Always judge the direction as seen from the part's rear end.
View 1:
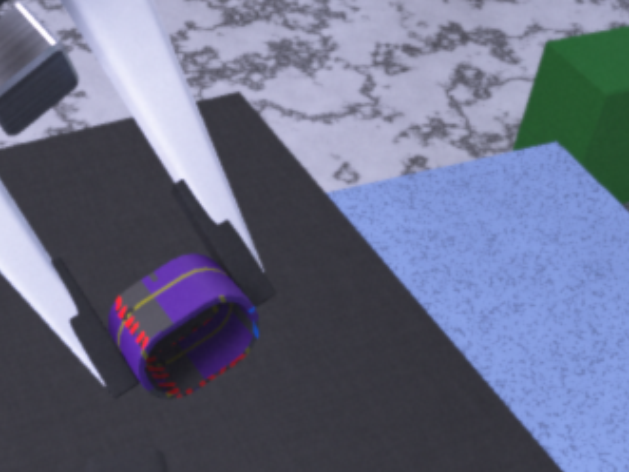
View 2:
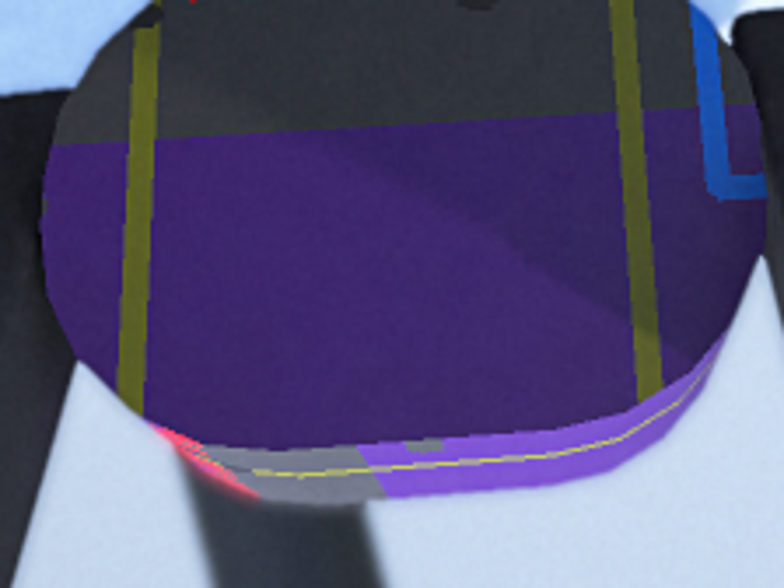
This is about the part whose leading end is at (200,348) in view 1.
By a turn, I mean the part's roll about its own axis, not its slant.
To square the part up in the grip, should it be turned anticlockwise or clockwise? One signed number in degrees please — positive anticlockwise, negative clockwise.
2
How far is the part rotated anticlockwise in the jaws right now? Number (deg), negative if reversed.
-2
